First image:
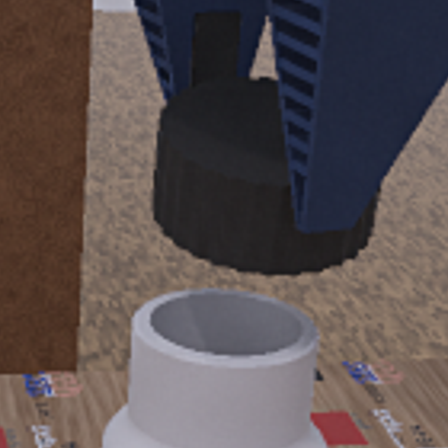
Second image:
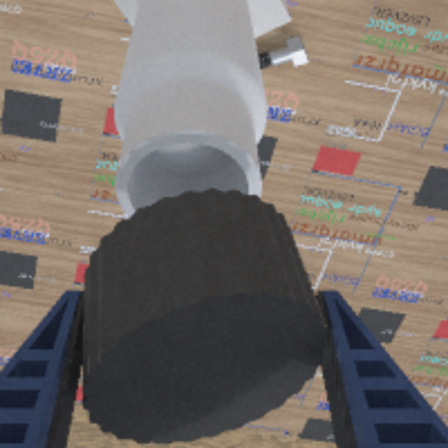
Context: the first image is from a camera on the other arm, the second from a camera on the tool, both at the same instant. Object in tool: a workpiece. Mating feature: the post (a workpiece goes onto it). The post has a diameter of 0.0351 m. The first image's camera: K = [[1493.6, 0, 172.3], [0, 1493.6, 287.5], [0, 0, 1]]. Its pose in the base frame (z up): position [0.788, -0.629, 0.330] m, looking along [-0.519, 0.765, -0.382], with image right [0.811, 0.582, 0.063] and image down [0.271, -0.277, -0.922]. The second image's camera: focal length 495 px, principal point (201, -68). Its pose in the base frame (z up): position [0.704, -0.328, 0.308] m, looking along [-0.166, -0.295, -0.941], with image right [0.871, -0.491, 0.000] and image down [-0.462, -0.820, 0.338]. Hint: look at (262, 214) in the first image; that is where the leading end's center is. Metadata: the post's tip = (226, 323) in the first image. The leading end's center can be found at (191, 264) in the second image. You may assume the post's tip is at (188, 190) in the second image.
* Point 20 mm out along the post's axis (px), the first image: (234, 223)
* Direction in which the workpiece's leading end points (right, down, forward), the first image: [-0.08, 0.82, 0.56]
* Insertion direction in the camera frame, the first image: [-0.06, 0.92, 0.38]
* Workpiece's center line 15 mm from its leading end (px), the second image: (207, 354)
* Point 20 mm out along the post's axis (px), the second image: (185, 273)
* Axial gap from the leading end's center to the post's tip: 22 mm
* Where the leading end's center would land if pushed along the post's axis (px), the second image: (193, 175)
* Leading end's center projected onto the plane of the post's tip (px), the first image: (252, 323)

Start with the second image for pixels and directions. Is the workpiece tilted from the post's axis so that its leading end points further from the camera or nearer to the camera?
Nearer

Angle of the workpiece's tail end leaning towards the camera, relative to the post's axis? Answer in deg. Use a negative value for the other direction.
-4

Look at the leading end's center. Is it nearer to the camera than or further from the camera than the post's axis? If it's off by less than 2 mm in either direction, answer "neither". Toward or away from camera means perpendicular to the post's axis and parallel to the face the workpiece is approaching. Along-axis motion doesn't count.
Nearer

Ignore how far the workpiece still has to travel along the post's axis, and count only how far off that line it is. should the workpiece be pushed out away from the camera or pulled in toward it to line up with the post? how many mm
pushed out away from the camera, 5 mm

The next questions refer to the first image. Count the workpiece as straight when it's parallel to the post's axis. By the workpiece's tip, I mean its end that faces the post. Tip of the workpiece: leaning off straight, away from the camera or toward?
Away
